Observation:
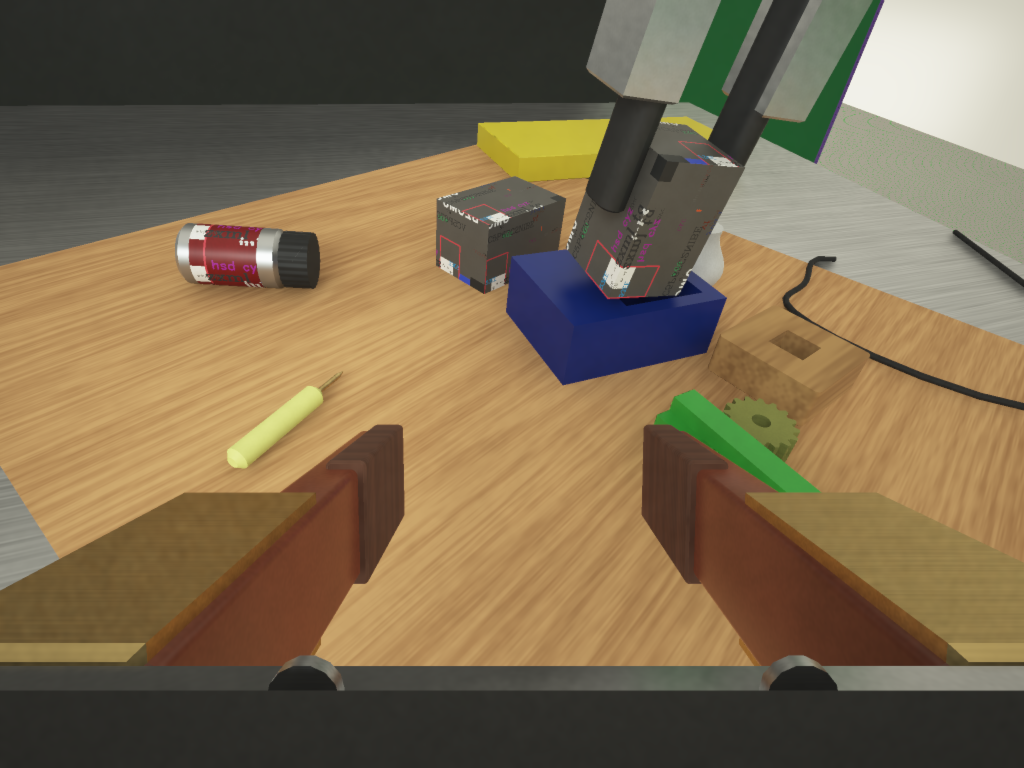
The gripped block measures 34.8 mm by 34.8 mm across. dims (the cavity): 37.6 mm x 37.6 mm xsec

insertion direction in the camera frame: [-0.09, 0.77, 0.63]
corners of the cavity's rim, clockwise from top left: (578, 260), (650, 250), (702, 292), (626, 306)
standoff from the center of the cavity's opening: 5.3 mm
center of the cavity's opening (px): (639, 276)
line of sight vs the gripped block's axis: 63°

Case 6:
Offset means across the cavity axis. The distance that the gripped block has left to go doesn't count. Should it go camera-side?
No.
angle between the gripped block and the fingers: 0°

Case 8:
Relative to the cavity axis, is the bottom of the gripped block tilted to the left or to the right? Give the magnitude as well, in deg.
9° left

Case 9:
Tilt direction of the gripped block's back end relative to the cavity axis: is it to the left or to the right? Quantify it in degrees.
9° right
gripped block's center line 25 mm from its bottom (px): (645, 215)
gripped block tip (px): (621, 271)
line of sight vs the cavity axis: 63°
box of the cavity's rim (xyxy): [578, 250, 702, 306]
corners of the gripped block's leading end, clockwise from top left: (565, 247), (633, 247), (678, 295), (607, 299)

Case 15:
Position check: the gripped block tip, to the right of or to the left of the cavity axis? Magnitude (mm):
7.6 mm left
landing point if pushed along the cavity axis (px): (618, 282)

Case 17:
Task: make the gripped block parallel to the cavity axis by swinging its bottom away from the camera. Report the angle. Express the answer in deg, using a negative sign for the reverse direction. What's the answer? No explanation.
0
